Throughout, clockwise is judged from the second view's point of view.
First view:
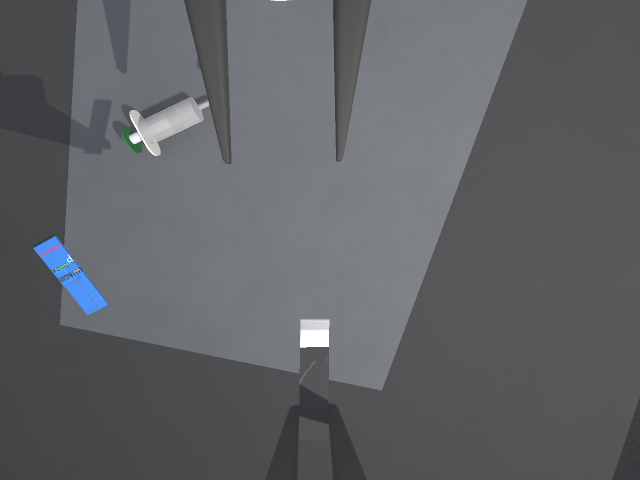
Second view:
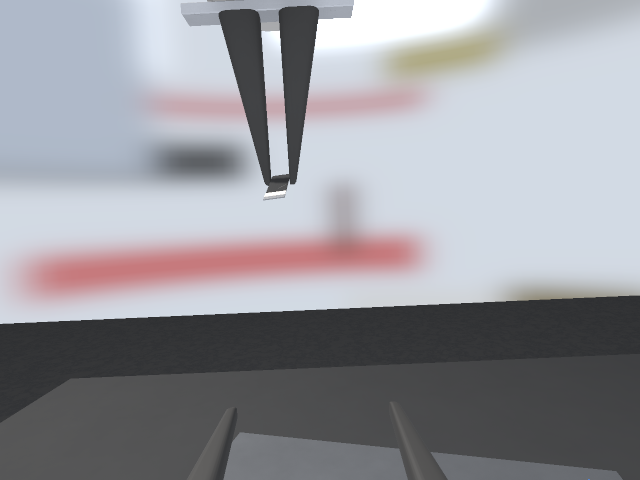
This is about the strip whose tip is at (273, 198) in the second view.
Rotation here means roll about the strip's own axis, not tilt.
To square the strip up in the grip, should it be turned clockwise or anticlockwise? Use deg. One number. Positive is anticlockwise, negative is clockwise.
-5
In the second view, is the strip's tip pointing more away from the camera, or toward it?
toward
